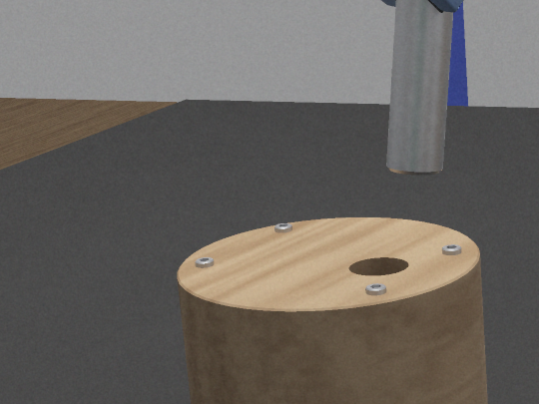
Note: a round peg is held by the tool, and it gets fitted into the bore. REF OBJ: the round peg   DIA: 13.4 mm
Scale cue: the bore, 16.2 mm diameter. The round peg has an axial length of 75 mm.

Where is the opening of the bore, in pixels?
(378, 266)
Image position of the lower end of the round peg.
(414, 170)
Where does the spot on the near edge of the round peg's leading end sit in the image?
(415, 175)
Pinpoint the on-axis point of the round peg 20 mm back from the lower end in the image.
(419, 87)
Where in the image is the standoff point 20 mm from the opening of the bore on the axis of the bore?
(373, 195)
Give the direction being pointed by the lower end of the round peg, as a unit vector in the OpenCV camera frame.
[-0.03, 0.97, 0.22]
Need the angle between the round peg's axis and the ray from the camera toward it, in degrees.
80.2
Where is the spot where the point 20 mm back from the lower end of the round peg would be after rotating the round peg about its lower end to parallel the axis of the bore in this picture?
(409, 88)
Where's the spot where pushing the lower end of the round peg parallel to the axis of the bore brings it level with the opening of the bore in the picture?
(423, 314)
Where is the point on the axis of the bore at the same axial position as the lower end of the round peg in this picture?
(369, 136)
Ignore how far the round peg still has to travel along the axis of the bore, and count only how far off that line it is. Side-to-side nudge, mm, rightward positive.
-11 mm
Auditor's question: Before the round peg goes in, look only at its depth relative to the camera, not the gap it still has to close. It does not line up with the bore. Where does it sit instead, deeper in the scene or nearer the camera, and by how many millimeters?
Nearer the camera, 41 mm
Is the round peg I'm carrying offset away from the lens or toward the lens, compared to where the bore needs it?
It's offset toward the lens.
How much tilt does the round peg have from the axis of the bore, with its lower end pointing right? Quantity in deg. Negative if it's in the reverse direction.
-7.1
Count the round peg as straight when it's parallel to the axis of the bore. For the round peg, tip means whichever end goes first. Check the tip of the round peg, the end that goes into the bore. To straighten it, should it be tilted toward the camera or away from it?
Away from it
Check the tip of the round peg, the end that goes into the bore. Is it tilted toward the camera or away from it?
Toward the camera
